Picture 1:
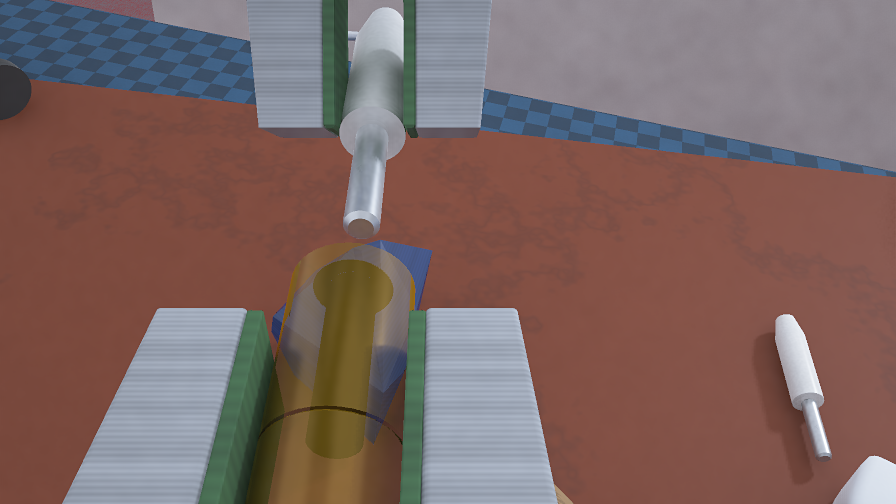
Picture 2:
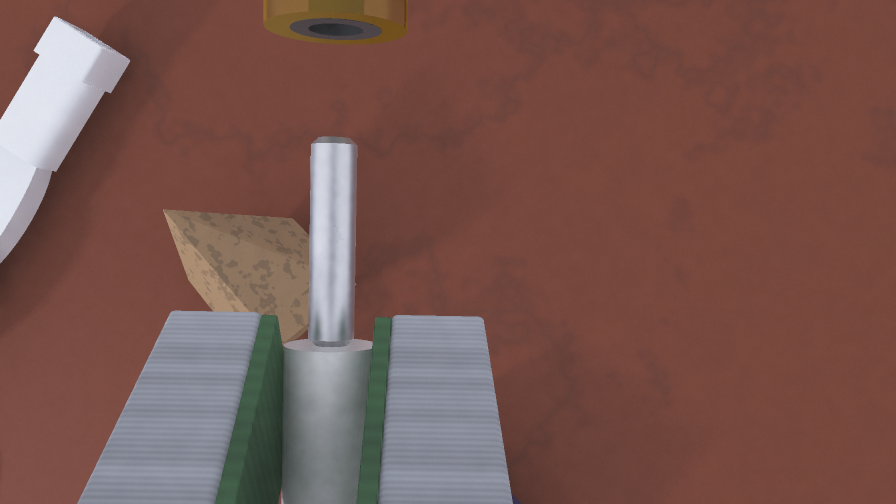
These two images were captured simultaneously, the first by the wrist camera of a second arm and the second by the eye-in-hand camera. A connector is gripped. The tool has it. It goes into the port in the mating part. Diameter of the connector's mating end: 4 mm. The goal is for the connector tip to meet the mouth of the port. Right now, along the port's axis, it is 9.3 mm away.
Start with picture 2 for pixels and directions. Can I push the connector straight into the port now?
Yes. It's lined up and straight, so push it straight in.
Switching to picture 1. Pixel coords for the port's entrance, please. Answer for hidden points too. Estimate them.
[353, 289]
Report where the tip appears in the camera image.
[360, 228]
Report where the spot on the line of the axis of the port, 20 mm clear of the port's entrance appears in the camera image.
[368, 169]
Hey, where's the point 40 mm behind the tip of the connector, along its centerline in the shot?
[383, 49]
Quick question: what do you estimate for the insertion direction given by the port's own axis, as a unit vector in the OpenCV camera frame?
[0.00, 0.67, -0.75]
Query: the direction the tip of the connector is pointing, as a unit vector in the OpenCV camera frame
[0.00, 0.66, -0.75]
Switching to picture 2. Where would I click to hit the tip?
[334, 138]
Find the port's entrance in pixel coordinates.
[336, 29]
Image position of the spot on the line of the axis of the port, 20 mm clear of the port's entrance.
[332, 261]
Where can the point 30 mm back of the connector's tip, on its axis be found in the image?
[329, 480]
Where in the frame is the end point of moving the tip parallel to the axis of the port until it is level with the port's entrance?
[336, 29]
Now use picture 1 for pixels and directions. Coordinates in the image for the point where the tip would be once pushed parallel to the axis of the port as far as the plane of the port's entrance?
[353, 289]
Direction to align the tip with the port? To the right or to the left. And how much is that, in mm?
0.0 mm
